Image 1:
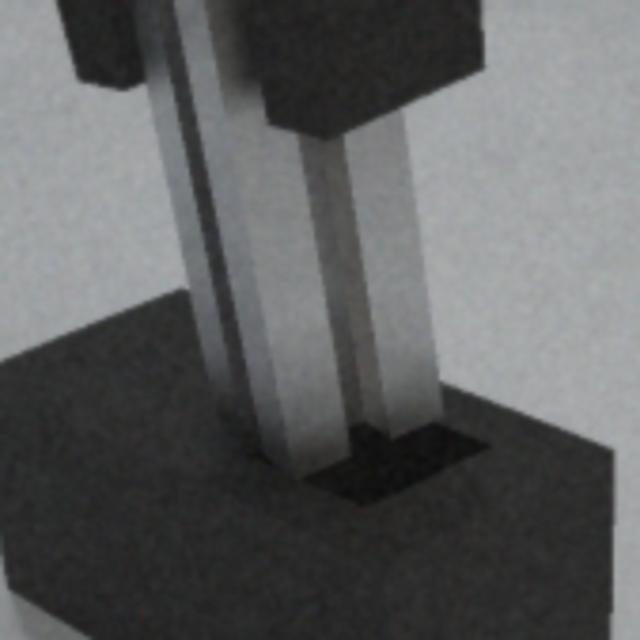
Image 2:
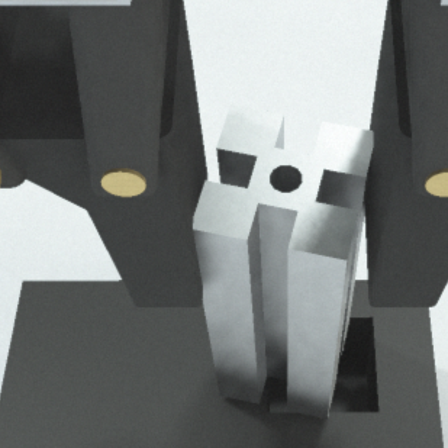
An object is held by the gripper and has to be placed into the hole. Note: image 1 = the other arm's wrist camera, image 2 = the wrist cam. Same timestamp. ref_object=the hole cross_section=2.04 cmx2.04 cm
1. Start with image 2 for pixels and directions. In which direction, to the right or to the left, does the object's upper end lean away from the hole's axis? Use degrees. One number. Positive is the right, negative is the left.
1

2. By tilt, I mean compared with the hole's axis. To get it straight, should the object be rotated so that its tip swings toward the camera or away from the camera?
Toward the camera

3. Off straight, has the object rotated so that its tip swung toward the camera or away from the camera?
Away from the camera

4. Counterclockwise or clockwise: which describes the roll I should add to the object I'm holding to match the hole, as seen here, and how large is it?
Counterclockwise, 13°.

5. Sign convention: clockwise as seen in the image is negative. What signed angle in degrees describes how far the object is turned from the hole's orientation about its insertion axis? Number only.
-13

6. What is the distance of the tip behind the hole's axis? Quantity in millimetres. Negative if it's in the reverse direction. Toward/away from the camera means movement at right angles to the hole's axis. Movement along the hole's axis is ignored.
-0.3

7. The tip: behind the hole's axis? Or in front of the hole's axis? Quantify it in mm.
In front, 0.3 mm

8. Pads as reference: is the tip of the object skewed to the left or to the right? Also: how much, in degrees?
0°

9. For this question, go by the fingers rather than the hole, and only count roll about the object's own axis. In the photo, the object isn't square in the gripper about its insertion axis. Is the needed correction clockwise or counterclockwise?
Counterclockwise

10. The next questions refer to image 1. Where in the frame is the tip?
(328, 415)

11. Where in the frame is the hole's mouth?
(369, 449)

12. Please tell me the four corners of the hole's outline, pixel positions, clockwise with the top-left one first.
(246, 455), (372, 397), (493, 445), (365, 509)

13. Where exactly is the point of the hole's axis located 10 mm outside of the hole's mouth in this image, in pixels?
(364, 372)

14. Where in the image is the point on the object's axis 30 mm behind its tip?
(287, 184)

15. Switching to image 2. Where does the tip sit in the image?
(285, 357)

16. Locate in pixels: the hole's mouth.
(321, 363)

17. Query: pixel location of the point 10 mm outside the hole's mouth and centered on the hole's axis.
(323, 336)

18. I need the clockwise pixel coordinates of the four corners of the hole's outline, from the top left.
(268, 317), (373, 317), (379, 412), (267, 412)

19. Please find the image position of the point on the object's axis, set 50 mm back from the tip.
(285, 216)

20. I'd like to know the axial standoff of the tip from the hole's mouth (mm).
2.5 mm

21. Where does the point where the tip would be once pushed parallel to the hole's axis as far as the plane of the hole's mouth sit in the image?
(285, 364)

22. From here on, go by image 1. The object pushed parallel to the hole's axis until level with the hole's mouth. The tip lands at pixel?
(329, 433)
